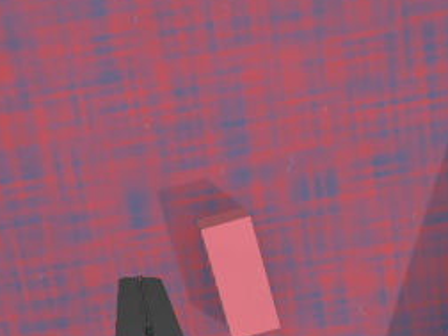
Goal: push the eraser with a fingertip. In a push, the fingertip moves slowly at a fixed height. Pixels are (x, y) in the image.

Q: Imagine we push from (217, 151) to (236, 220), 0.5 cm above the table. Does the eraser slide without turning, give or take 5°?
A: Yes.
